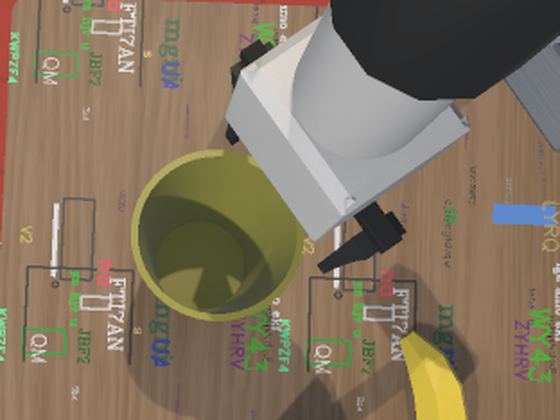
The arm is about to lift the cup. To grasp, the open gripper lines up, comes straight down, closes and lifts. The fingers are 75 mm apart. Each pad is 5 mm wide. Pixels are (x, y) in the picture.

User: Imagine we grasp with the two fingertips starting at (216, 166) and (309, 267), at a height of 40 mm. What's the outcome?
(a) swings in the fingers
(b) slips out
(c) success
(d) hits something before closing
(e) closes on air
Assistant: b
